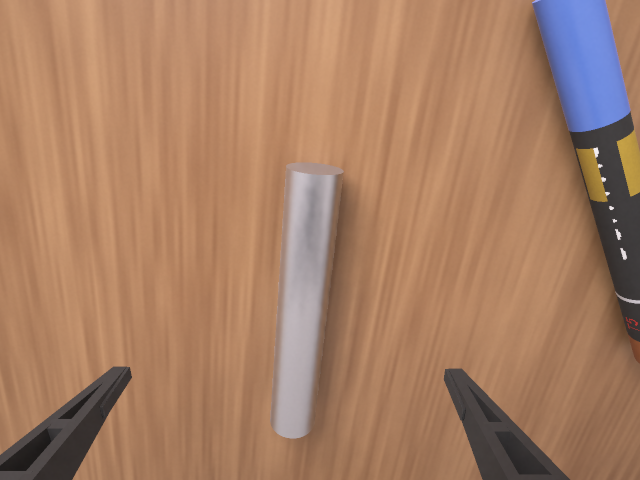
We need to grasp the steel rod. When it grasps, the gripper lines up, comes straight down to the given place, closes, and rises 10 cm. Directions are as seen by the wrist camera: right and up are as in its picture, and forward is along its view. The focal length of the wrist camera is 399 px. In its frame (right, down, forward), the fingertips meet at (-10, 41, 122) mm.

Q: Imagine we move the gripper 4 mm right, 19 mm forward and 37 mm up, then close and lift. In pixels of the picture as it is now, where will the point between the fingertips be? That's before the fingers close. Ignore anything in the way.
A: (304, 250)

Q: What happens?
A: It's held firmly, and lifts cleanly.

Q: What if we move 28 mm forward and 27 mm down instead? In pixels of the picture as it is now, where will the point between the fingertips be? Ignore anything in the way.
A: (293, 419)

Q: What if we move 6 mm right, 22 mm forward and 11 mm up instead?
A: (310, 320)

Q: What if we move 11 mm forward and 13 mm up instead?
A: (290, 322)

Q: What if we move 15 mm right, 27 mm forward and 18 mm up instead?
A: (334, 301)

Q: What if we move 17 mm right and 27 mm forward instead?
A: (339, 347)

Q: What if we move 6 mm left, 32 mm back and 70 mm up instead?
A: (247, 112)
